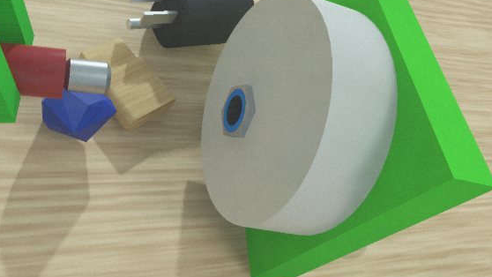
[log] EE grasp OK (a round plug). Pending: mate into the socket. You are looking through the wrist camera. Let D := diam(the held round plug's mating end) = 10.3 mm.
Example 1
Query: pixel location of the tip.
[109, 78]
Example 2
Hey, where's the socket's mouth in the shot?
[234, 110]
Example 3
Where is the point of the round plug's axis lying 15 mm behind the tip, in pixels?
[59, 73]
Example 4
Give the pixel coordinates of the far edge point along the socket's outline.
[227, 108]
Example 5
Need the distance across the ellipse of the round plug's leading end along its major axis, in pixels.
23
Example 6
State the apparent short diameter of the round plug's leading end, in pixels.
4
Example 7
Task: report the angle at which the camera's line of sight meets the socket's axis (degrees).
63
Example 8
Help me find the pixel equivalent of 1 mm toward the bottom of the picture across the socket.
2.9
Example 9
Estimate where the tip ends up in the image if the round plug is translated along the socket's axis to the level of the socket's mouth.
[236, 108]
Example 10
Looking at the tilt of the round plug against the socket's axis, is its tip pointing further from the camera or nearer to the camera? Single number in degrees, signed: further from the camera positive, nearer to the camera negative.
-2
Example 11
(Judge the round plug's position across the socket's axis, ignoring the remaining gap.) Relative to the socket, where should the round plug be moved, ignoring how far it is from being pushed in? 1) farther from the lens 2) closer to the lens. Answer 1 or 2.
1
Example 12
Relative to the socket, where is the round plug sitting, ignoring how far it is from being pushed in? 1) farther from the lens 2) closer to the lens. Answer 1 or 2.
2
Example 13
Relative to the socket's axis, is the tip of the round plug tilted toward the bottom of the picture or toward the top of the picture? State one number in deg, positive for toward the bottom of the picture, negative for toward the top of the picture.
-8
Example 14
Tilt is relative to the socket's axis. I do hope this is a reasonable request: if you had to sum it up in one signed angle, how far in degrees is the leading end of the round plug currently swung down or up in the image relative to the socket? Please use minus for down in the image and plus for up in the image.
+8°
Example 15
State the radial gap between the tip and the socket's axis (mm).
2
